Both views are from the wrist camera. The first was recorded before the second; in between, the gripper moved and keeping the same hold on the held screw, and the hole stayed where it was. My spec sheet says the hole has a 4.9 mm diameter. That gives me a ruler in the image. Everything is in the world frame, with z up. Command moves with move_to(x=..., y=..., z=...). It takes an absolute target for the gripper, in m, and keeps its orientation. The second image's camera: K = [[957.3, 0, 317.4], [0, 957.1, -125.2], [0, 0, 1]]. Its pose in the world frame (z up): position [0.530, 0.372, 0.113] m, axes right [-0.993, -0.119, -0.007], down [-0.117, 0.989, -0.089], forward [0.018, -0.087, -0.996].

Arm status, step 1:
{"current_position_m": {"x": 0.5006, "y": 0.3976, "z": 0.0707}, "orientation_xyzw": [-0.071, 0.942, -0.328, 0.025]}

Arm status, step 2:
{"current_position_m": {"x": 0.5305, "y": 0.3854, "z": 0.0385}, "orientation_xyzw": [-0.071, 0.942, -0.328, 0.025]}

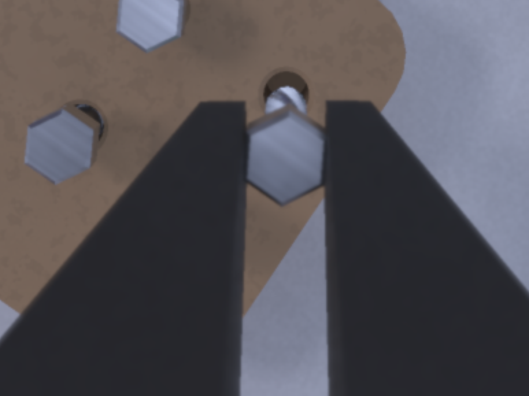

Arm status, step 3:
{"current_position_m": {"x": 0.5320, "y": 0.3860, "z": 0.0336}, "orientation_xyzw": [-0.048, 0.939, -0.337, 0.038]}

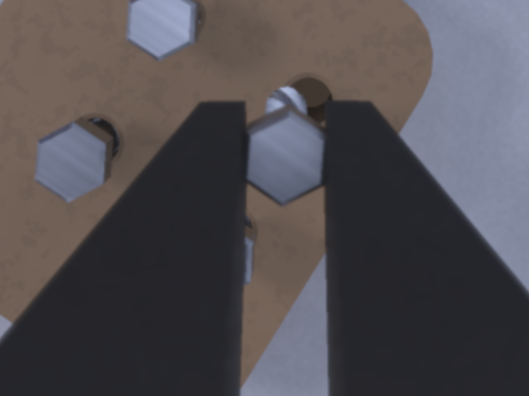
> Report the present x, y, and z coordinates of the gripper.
{"x": 0.5320, "y": 0.3860, "z": 0.0336}
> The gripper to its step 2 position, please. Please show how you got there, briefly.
Now at {"x": 0.5320, "y": 0.3860, "z": 0.0336}
Move by {"x": -0.0015, "y": -0.0006, "z": 0.0049}
x: 0.5320 - 0.0015 = 0.5305
y: 0.3860 - 0.0006 = 0.3854
z: 0.0336 + 0.0049 = 0.0385
Answer: move_to(x=0.5305, y=0.3854, z=0.0385)
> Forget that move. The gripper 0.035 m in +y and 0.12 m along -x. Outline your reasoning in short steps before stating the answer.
Now at {"x": 0.5320, "y": 0.3860, "z": 0.0336}
Move by {"x": -0.1200, "y": 0.0350, "z": 0.0000}
x: 0.5320 - 0.1200 = 0.4120
y: 0.3860 + 0.0350 = 0.4210
z: 0.0336 + 0.0000 = 0.0336
Answer: move_to(x=0.4120, y=0.4210, z=0.0336)
